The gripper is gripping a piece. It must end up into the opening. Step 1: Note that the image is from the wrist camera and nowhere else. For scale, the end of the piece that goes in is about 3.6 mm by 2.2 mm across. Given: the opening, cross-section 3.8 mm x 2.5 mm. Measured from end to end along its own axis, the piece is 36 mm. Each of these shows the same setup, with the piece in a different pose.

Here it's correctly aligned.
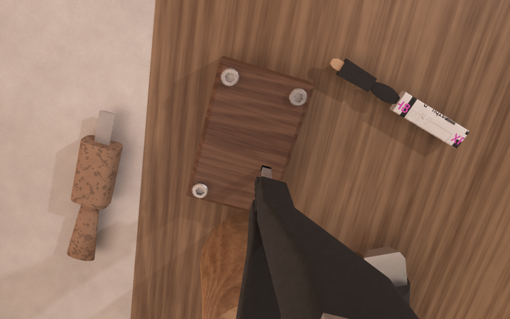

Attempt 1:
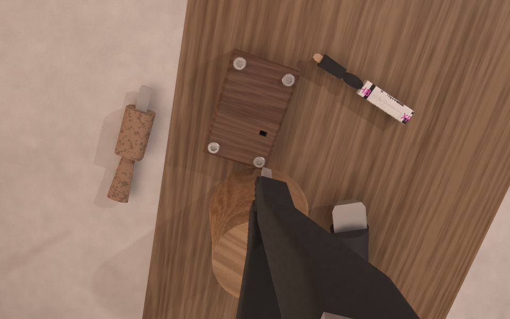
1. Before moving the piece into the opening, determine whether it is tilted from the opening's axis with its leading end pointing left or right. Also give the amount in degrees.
0 degrees
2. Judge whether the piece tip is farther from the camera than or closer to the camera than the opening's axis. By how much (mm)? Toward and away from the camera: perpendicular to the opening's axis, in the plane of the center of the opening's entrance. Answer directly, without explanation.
0.0 mm
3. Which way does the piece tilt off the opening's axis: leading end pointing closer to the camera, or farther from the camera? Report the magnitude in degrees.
0 degrees
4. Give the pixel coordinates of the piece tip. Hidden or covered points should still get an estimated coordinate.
(266, 170)
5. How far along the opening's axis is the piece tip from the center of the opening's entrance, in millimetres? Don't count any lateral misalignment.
58.1 mm

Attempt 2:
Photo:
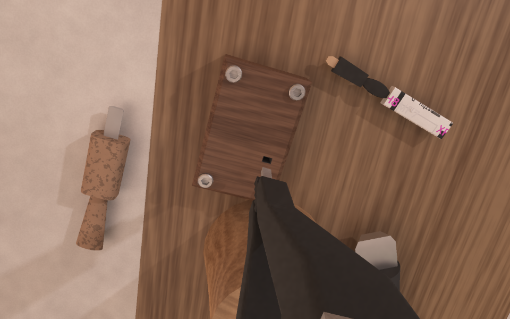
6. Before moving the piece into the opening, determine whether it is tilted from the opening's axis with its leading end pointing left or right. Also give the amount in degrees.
Right, 2 degrees
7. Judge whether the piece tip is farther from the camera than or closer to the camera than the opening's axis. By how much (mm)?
Closer, 0.3 mm
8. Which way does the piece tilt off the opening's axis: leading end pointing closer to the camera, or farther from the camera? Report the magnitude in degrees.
Farther, 1 degree
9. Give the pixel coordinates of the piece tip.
(266, 170)
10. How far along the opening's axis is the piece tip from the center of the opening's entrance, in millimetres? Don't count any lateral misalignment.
12.8 mm

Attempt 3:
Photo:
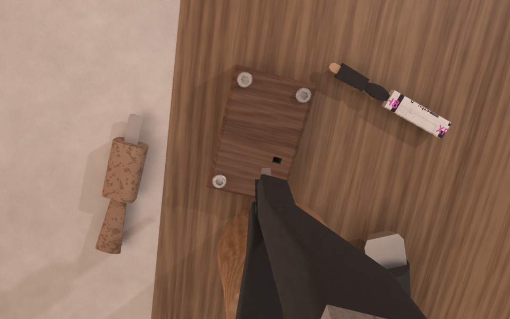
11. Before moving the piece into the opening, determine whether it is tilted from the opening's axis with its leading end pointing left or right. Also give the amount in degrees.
Right, 3 degrees
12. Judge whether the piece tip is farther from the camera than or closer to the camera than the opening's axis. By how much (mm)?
Closer, 3.3 mm
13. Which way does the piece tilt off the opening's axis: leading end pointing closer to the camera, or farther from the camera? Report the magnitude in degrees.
Closer, 4 degrees
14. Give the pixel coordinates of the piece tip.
(266, 170)
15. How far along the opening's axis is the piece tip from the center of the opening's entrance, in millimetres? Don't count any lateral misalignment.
22.5 mm
